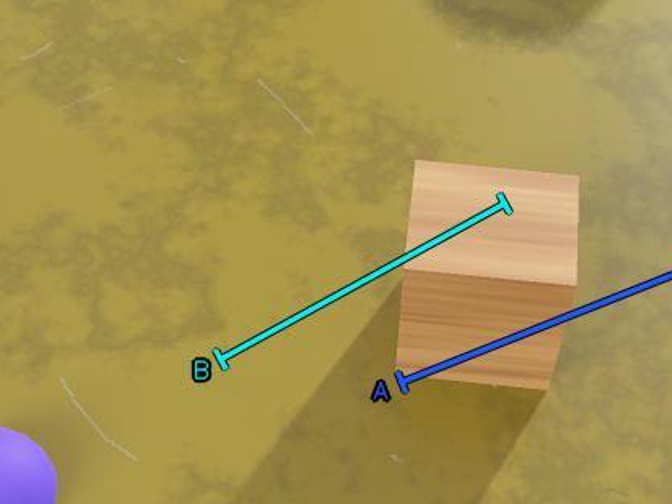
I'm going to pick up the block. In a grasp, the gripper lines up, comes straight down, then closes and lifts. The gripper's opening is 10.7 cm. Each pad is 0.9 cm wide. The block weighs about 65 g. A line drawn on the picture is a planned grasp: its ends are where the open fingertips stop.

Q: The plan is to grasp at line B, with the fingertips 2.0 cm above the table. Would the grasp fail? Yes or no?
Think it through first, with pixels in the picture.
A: Open fingertips: [220, 359] and [504, 203]
Way in: clear.
The fingers overlap it by 3.8 cm from their tips.
They only catch its edge, so the first finger pushes it aside.
Answer: Yes
